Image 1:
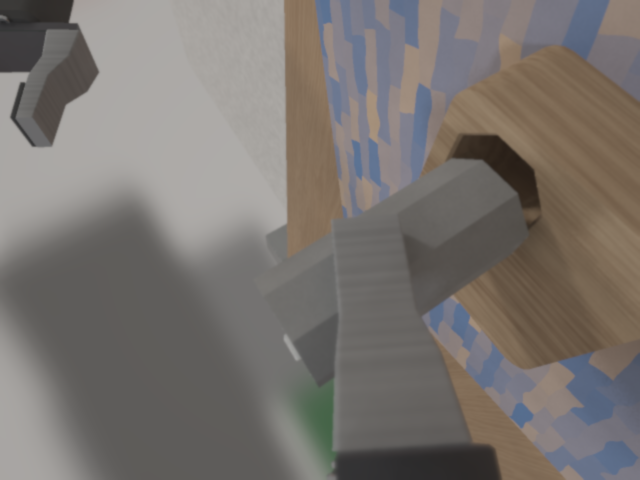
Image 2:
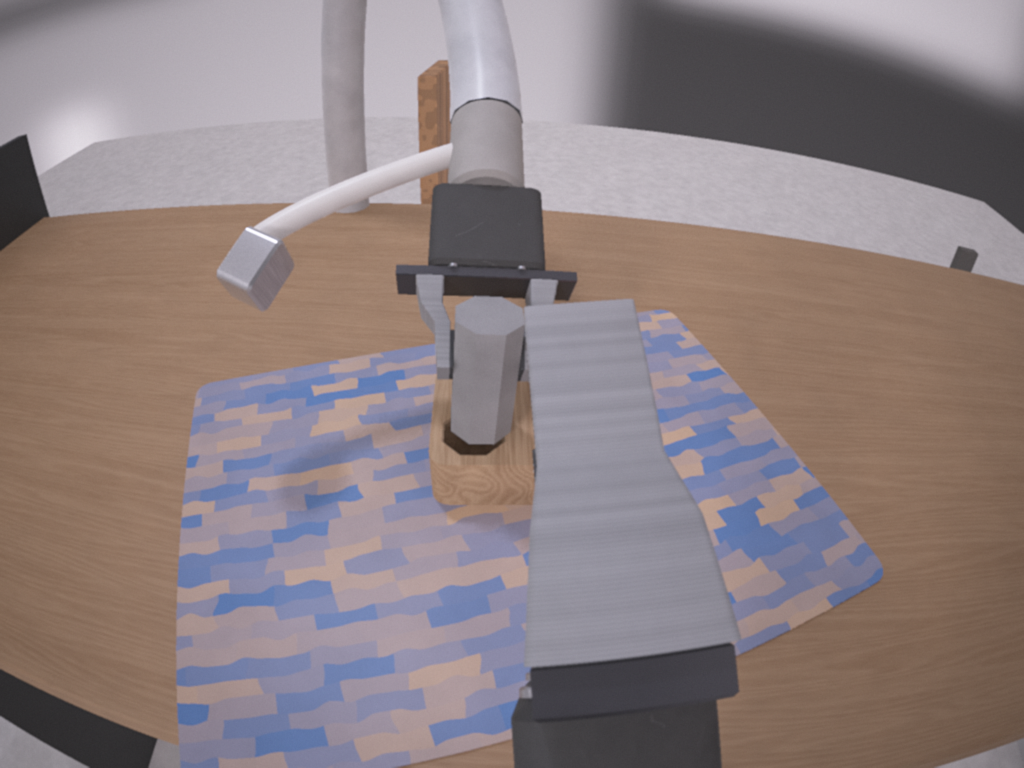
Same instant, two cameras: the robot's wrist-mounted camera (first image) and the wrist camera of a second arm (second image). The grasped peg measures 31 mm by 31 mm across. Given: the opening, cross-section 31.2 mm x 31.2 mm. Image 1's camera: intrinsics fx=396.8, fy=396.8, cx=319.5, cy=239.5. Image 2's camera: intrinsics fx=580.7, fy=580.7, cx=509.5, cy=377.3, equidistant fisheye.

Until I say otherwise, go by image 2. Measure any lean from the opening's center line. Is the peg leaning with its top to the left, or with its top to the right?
Top to the right

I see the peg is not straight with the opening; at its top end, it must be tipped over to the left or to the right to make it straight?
It must be tipped to the left.

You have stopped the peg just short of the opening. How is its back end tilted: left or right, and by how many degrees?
Right, 3°

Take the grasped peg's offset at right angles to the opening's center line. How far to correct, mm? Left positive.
3.6 mm

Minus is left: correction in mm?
-3.6 mm

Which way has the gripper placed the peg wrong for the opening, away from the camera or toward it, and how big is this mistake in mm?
Away from the camera, 3.0 mm.

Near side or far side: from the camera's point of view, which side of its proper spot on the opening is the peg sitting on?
Far side
